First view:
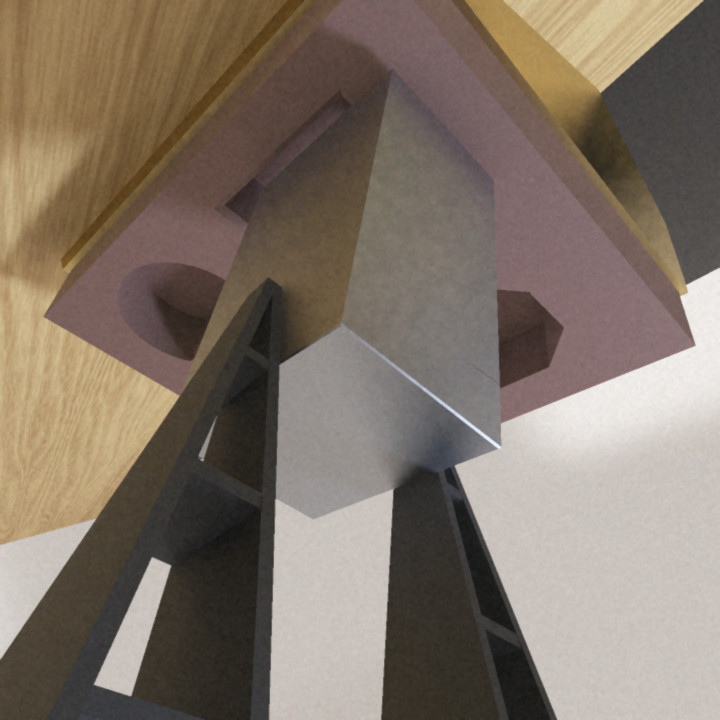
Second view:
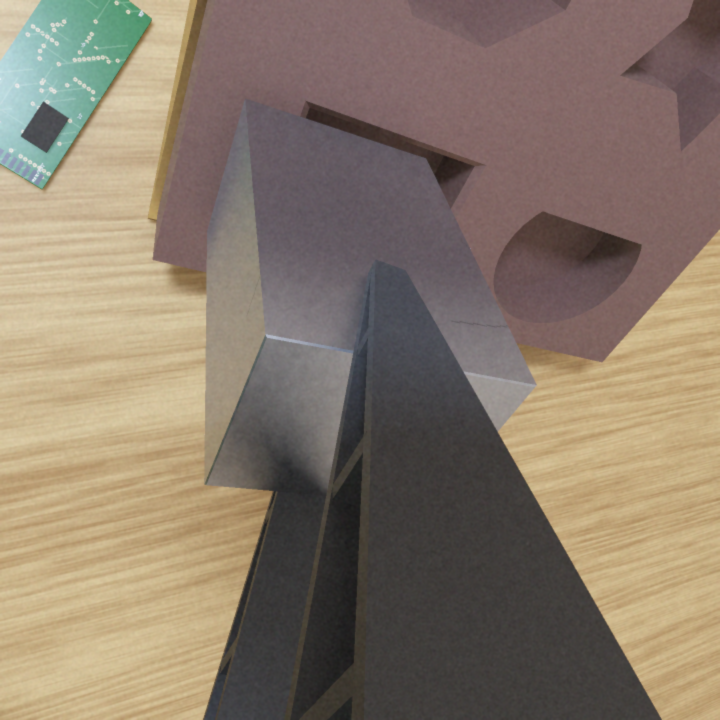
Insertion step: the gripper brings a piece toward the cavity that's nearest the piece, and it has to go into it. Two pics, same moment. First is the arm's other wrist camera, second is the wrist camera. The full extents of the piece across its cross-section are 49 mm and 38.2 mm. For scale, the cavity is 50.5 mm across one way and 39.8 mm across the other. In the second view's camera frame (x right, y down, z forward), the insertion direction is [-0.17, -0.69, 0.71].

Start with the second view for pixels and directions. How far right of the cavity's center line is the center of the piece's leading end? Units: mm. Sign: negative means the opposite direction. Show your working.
Tip at (314, 194), cavity at (368, 205)
Gap along the axis ≈ 5.2 mm
Pushed straight in, it lands at (312, 185)
Its miss has a component of 48.2 px left
Scale that way ≈ 3.57 px/mm
Offset = 48.2 / 3.57 = 13.5 mm
Final answer: -13.5

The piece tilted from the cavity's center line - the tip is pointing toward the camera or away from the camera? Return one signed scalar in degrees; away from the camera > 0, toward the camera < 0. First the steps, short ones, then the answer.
If it were straight, the piece would be seen about 30° from end-on
It's seen about 31° from end-on
Its rear end leans 31 - 30 = 1° away from the camera, so its tip points toward the camera
Final answer: -1

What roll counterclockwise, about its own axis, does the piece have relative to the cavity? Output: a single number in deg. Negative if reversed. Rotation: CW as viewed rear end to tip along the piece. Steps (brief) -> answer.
Across its tip, its midline runs from (224, 169) to (395, 217)
Matched to the cavity, that would run from (224, 168) to (395, 218)
So it's rolled about 1° counterclockwise
Final answer: 1

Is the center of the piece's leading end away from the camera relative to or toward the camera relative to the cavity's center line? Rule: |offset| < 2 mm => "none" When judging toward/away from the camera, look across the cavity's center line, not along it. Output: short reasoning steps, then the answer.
The second view: tip at (314, 194), cavity at (368, 205)
The first view: tip at (374, 184), cavity at (329, 205)
Let g be the gap along the axis, d the offset away from the second view's camera, and s the offset to the right in the second view
s ≈ -13.5 mm
In the second view it looks -7.6 mm out along the axis: 0.53 g + 0.85 d + 0.06 s = -7.6
In the first view it looks 10.2 mm across the axis (right is positive): -1.0 d + 0.08 s = 10.2
Solving: g = 5.3 mm, d = -11.3 mm
Final answer: toward

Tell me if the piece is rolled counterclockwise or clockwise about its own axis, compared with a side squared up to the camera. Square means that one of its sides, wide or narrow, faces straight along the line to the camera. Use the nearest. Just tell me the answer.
clockwise

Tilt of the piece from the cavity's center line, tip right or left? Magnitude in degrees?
1° right
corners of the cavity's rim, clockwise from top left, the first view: (222, 208), (340, 99), (442, 202), (320, 286)
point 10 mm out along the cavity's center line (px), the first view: (324, 227)
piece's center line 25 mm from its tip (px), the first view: (362, 242)
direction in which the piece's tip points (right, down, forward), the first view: [0.12, -0.75, 0.65]
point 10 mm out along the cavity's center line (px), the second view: (375, 223)
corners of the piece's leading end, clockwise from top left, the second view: (245, 97), (425, 157), (369, 270), (207, 230)
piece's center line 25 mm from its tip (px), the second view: (326, 248)
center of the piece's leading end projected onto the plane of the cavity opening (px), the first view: (375, 172)

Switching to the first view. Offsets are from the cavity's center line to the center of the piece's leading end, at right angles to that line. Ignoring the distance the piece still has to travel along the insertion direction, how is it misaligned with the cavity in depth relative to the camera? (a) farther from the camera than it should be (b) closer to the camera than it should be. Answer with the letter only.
b

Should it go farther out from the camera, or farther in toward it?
Farther out from the camera, 13.9 mm.
